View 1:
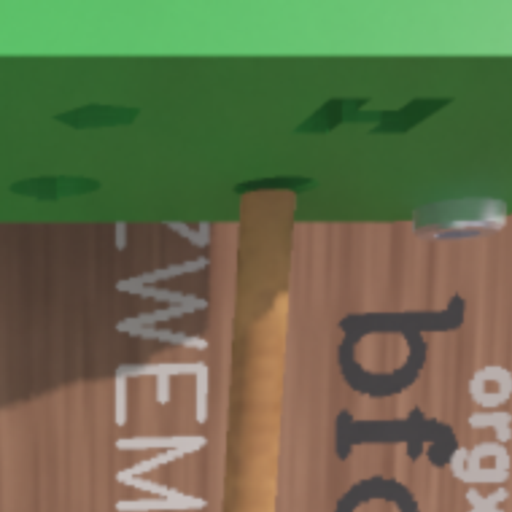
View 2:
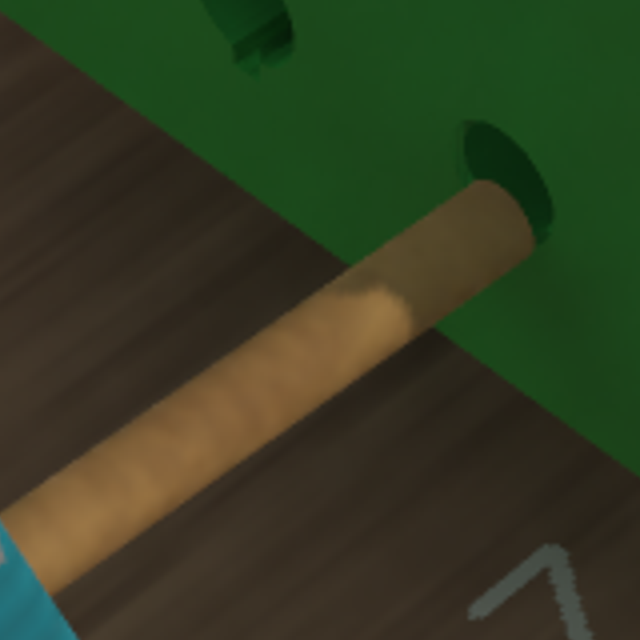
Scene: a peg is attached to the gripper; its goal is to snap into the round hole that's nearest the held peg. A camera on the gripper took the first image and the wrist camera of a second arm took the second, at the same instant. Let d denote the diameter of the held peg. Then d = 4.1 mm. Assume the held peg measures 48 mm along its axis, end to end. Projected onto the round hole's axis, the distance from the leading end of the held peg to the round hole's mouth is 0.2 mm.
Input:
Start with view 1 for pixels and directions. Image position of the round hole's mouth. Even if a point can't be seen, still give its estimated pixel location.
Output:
(275, 186)
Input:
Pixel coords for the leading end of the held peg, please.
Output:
(268, 195)
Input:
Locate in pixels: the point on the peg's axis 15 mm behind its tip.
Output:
(255, 393)
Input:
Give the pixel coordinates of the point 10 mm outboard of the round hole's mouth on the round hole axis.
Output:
(268, 322)
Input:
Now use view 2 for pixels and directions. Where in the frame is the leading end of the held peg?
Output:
(501, 219)
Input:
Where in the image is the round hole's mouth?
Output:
(502, 182)
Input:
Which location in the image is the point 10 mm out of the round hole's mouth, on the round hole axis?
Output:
(336, 301)
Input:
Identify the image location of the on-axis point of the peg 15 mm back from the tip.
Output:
(248, 398)
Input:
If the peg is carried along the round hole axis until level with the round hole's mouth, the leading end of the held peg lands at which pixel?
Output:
(504, 217)
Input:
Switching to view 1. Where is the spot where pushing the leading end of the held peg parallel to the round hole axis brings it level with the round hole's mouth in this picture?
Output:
(268, 193)
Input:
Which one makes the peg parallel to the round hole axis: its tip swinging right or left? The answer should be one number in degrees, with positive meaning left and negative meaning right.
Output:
+1
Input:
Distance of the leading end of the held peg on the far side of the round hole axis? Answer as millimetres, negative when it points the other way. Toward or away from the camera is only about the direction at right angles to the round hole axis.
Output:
+2.0
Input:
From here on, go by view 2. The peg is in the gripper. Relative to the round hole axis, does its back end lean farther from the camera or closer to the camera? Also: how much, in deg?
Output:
0 deg
